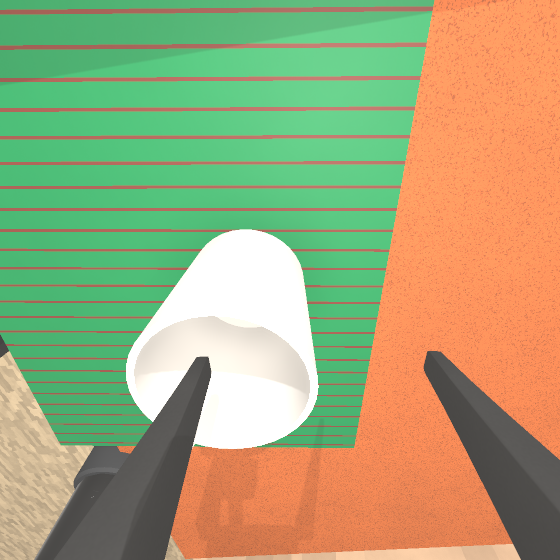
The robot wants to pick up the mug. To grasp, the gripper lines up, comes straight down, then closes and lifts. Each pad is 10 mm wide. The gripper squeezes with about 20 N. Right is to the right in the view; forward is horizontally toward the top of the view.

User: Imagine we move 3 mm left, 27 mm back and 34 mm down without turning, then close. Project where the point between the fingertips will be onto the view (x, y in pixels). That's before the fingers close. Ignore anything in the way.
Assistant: (300, 355)

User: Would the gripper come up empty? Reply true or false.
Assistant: false

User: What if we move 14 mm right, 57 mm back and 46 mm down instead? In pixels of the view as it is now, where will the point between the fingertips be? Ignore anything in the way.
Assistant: (326, 379)

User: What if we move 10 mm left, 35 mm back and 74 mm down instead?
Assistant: (287, 323)
